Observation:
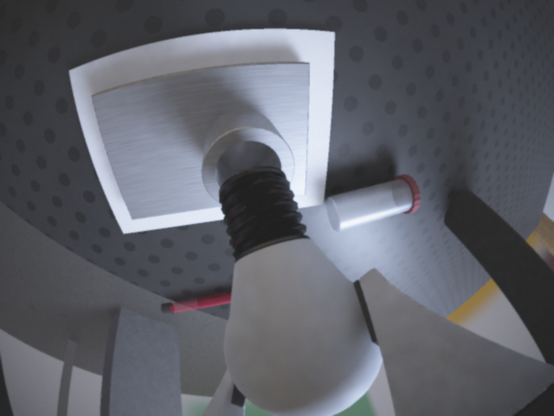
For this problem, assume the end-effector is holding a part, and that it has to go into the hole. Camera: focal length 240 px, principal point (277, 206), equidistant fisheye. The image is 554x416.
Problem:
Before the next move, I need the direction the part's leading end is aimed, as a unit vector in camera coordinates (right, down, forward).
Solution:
[-0.30, -0.87, 0.39]

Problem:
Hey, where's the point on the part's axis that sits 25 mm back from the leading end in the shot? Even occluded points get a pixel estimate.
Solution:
(273, 252)

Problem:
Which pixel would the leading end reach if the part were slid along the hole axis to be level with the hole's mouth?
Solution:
(249, 172)

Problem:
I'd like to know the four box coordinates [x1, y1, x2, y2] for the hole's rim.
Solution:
[215, 140, 281, 200]

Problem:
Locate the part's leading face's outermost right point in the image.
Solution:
(283, 176)

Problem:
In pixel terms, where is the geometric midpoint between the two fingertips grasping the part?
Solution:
(294, 327)

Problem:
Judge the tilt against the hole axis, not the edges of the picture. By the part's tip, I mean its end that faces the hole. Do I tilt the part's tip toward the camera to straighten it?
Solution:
No.

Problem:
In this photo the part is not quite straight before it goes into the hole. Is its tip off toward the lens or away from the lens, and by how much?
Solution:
Toward the lens, 29°

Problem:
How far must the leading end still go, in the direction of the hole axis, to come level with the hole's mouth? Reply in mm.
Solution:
10 mm

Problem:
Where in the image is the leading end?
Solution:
(252, 186)

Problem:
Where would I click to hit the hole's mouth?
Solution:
(249, 172)

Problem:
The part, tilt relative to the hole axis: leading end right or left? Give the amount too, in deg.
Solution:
2° left

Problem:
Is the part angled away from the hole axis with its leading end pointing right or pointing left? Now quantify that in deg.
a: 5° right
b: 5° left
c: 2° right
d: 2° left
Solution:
d

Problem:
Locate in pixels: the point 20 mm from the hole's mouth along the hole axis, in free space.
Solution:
(256, 200)

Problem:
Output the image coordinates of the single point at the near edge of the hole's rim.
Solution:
(241, 142)

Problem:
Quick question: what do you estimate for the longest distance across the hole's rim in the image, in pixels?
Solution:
67

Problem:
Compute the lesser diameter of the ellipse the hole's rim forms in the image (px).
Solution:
59
